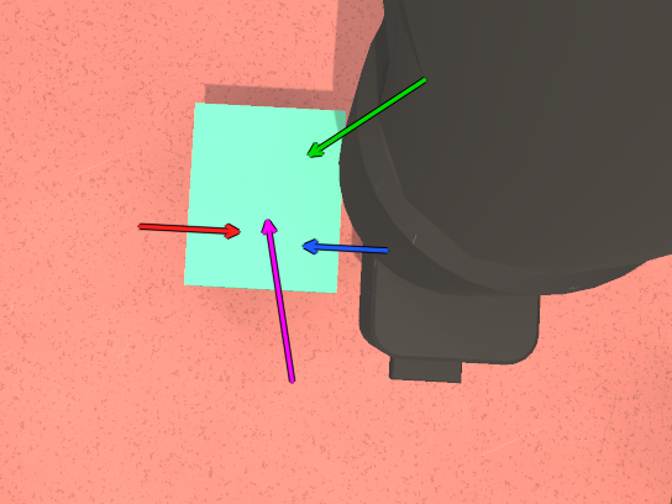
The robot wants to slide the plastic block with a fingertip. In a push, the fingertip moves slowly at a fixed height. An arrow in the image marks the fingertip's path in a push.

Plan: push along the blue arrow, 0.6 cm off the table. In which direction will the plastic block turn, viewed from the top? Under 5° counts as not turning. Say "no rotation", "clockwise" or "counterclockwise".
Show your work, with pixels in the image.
The push goes from (386, 250) to (305, 246).
In the image, it goes mostly left.
The center of mass is at (267, 203). Projected to the push's height, it's at (268, 207).
The push's line passes below the center of mass.
Pushing left, below the center of mass, turns it clockwise.
Answer: clockwise
